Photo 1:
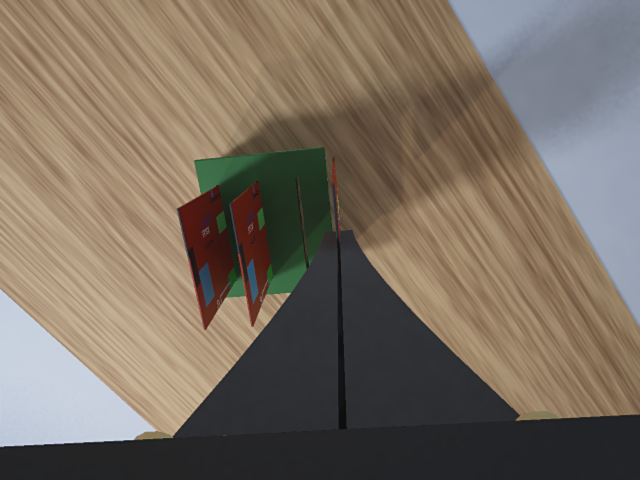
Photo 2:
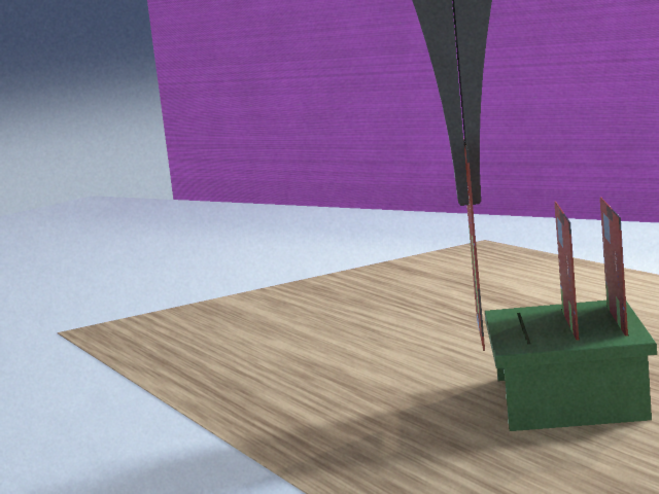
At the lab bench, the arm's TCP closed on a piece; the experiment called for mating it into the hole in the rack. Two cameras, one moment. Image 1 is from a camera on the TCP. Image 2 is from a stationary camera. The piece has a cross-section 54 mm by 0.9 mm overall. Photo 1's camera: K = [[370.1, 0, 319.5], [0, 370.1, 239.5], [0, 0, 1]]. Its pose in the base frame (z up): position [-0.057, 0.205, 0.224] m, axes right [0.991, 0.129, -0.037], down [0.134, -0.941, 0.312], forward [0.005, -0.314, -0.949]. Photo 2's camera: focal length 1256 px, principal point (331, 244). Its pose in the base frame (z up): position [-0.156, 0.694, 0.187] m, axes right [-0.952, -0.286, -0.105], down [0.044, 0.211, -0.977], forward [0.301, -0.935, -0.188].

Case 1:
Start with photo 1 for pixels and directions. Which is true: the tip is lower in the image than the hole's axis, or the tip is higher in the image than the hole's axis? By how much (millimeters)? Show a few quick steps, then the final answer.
Tip at (338, 208), hole at (303, 228)
Gap along the axis ≈ 1.3 mm
Pushed straight in, it lands at (338, 208)
Its miss has a component of 20.5 px up in the image
Scale that way ≈ 1.83 px/mm
Offset = 20.5 / 1.83 = 11.2 mm
Answer: higher, 11.2 mm
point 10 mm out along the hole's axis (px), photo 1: (301, 234)
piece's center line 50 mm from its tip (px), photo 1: (339, 238)
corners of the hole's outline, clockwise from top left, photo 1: (295, 178), (298, 178), (310, 274), (307, 274)
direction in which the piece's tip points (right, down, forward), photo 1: [0.04, -0.31, 0.95]
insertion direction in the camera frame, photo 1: [0.04, -0.31, 0.95]
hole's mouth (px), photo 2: (523, 327)
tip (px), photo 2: (480, 334)
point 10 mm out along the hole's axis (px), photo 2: (521, 306)
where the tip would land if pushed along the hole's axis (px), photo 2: (480, 336)
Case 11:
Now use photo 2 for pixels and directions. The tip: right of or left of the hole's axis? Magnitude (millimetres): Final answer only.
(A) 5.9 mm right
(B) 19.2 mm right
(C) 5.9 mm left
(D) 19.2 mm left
D
